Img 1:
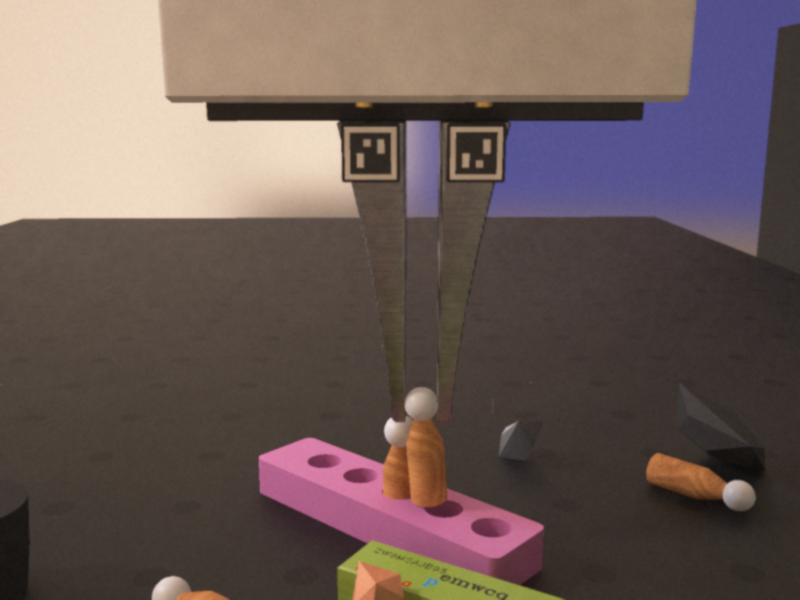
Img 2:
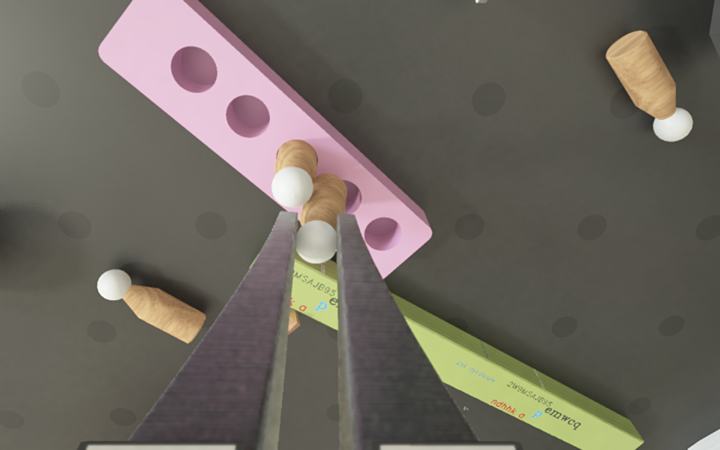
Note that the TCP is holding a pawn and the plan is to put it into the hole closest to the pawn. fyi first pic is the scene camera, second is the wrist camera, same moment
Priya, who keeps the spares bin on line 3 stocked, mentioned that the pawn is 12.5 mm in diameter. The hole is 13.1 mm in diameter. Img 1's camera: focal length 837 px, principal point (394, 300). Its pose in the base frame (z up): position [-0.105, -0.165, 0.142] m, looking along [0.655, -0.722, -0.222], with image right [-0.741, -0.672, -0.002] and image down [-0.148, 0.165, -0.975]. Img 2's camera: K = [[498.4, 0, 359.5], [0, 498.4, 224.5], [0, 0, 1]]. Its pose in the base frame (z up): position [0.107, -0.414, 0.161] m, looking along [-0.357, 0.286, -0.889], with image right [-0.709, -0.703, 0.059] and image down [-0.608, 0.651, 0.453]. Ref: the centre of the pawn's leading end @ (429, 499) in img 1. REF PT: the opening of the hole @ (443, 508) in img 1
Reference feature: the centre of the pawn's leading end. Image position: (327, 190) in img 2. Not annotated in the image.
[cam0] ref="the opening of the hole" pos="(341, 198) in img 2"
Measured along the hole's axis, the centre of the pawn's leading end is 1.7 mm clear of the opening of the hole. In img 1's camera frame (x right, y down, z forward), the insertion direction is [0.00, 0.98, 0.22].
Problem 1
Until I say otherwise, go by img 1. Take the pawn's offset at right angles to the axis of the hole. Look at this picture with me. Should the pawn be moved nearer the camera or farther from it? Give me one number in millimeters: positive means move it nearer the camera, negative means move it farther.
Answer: +3 mm
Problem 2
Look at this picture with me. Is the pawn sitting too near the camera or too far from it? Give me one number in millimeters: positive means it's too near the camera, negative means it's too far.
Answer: -3 mm
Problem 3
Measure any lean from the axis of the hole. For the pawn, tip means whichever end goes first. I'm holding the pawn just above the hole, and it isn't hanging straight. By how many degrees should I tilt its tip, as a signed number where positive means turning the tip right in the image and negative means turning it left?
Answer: -5°
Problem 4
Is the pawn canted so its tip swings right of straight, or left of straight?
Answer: Right
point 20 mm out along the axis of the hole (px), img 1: (444, 453)
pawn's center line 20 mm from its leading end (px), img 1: (424, 444)
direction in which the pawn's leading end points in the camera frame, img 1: [0.09, 0.97, 0.22]
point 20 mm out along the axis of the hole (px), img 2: (343, 226)
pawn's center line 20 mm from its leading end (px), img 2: (321, 217)
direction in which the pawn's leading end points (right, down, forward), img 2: [0.03, -0.45, 0.89]
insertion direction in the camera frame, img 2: [-0.06, -0.45, 0.89]
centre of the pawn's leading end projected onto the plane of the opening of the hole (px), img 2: (327, 188)
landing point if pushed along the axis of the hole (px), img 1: (429, 504)
